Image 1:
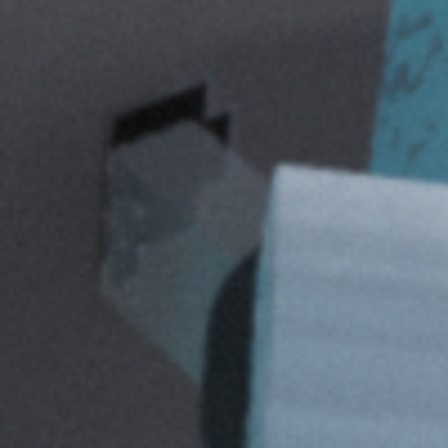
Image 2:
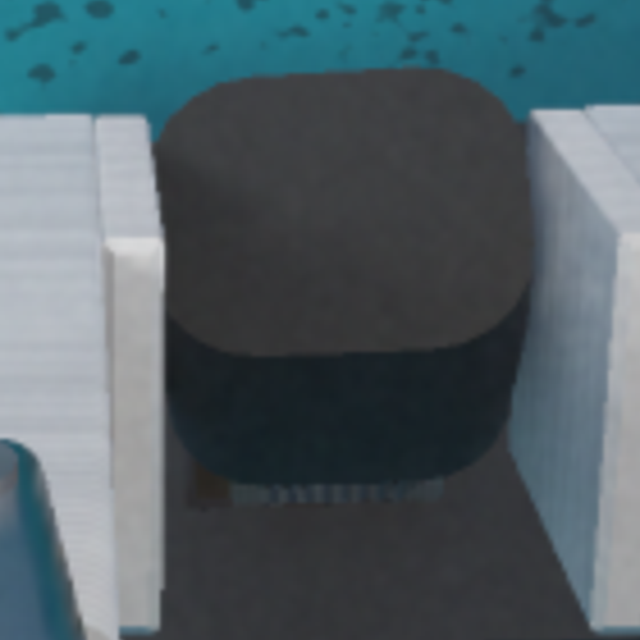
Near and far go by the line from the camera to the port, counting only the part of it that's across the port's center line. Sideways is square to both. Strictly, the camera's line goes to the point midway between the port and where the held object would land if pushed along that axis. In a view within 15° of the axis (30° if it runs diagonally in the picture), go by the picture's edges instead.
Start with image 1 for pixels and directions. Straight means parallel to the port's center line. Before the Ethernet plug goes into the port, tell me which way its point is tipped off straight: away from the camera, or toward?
Away
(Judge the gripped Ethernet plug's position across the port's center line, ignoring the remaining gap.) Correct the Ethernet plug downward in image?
No
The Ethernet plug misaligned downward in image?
Yes
